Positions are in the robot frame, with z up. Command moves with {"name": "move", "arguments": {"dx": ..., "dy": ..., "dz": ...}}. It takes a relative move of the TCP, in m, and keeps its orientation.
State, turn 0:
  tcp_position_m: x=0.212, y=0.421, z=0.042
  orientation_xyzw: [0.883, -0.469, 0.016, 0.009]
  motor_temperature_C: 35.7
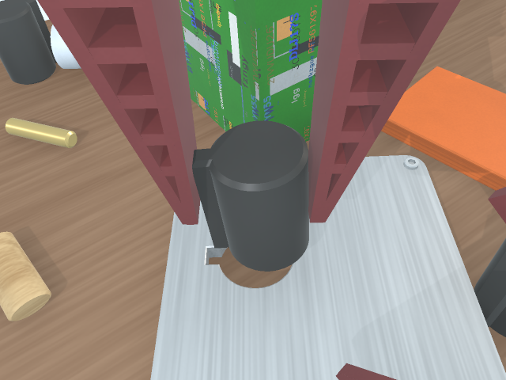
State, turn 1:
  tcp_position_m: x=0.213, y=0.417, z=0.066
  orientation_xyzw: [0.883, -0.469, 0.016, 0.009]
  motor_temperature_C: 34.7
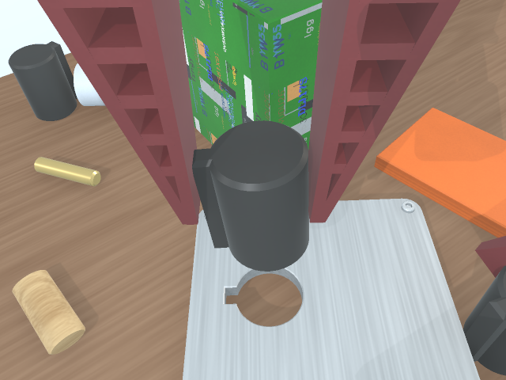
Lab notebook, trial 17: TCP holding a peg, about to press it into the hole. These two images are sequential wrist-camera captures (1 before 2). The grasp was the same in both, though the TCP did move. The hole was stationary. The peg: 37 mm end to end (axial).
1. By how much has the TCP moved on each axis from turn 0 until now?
x=0.001, y=-0.004, z=0.024

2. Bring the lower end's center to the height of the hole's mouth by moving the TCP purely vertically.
{"name": "move", "arguments": {"dx": 0.000, "dy": 0.000, "dz": -0.037}}

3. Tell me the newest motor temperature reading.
34.7 C
